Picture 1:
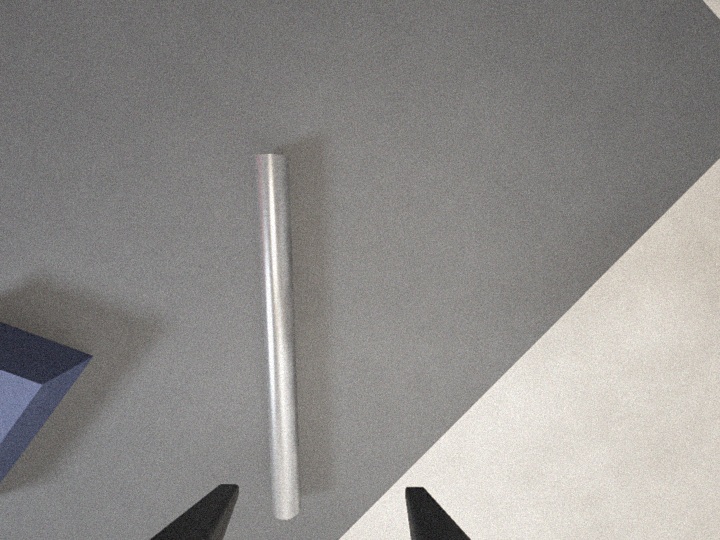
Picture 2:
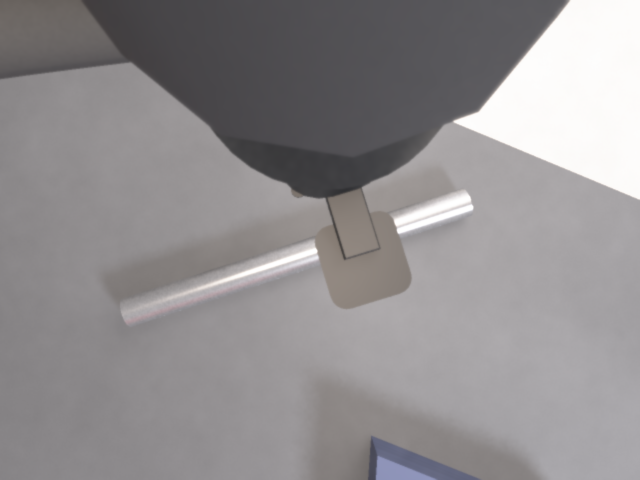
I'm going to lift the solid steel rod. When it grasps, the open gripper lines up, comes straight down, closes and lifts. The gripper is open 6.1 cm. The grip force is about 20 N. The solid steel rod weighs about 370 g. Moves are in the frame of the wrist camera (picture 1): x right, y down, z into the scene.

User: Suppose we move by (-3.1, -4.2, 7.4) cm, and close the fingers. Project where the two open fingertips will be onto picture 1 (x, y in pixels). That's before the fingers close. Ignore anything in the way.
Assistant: (228, 337) and (335, 338)

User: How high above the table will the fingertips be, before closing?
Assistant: 0.5 cm

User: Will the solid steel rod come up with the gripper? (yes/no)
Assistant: yes

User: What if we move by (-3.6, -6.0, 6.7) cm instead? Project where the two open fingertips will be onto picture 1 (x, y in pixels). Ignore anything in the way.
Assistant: (214, 306) and (324, 308)

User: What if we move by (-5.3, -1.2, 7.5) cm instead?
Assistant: (190, 389) and (296, 391)
